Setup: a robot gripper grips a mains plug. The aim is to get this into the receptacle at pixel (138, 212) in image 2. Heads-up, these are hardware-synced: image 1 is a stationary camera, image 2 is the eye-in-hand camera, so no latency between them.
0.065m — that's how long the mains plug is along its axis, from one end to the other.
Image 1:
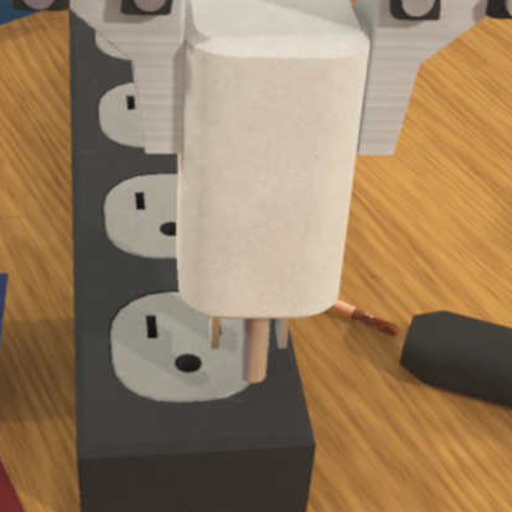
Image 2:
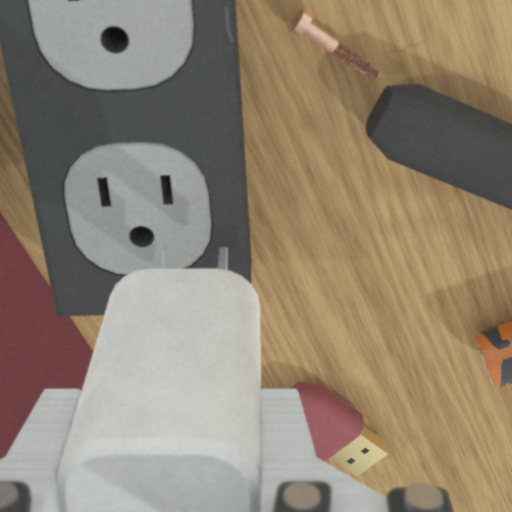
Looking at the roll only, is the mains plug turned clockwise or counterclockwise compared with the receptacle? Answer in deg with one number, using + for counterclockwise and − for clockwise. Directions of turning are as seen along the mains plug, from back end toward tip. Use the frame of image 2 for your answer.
-3
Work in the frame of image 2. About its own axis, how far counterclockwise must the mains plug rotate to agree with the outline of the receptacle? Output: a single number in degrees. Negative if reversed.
3
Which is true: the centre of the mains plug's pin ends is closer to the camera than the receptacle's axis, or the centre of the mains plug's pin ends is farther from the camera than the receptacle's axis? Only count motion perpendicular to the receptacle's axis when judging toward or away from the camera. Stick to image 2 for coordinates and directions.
Farther
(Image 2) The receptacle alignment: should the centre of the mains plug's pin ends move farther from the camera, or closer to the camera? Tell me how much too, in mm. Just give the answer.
9.6 mm closer
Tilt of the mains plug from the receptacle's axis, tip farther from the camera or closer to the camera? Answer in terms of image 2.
Farther
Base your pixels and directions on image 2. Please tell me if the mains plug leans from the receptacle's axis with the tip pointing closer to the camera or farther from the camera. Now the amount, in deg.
6 degrees farther
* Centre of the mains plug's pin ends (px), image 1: (249,356)
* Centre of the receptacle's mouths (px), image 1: (185,342)
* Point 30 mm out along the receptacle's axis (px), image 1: (188,219)
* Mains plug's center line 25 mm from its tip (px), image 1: (257,241)
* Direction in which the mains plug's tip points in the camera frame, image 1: [-0.05, 0.79, 0.61]
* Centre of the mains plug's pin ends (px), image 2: (193,282)
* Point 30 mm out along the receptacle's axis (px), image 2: (116,301)
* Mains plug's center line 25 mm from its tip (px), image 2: (183,353)
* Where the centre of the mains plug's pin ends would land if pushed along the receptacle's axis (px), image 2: (195,261)
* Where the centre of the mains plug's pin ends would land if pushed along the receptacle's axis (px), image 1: (247,385)
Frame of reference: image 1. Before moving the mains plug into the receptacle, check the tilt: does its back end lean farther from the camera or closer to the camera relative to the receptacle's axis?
Farther
